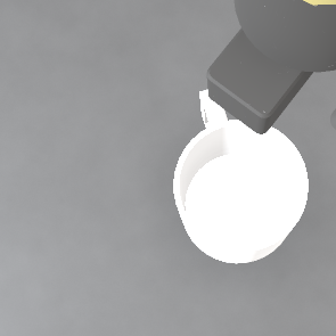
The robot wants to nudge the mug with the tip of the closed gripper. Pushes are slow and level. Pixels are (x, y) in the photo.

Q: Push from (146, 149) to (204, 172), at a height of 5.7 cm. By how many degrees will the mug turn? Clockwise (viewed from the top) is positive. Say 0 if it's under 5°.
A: 0
